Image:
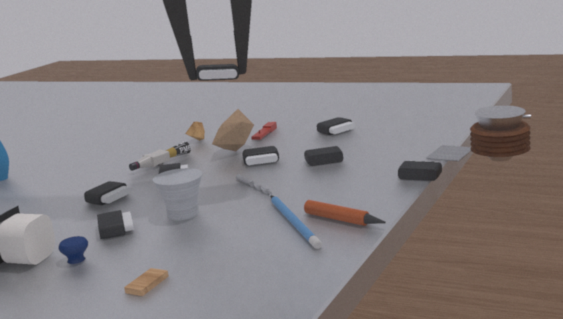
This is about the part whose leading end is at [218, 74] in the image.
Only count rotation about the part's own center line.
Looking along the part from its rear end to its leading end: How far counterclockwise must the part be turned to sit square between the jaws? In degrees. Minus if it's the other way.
-5

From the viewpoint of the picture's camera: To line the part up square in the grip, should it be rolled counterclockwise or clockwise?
Counterclockwise
